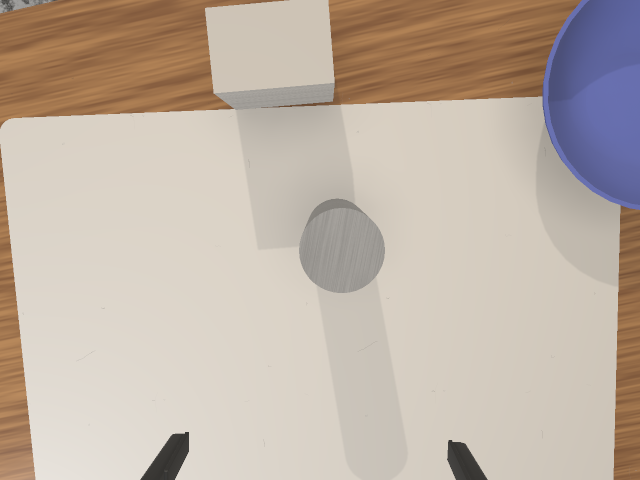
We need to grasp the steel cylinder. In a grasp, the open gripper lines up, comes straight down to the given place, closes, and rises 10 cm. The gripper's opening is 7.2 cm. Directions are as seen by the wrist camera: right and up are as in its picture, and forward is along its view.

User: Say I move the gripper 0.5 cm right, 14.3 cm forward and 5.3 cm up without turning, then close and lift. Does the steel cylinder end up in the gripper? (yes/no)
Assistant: yes

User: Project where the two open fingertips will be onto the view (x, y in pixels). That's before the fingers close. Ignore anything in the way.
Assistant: (261, 245) and (394, 248)

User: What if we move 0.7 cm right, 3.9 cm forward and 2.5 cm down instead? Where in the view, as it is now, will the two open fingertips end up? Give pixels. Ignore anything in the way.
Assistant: (237, 470) and (441, 476)

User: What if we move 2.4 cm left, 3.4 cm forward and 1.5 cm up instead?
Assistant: (143, 360) and (353, 366)

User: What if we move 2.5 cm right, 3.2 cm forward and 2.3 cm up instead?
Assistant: (287, 339) and (500, 345)

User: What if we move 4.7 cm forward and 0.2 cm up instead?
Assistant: (219, 389) and (417, 395)

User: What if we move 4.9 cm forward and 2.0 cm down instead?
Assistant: (221, 446) and (416, 453)

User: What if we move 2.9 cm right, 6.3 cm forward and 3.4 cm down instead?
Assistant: (300, 467) and (483, 473)

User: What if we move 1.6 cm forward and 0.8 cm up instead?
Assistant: (201, 396) and (435, 403)
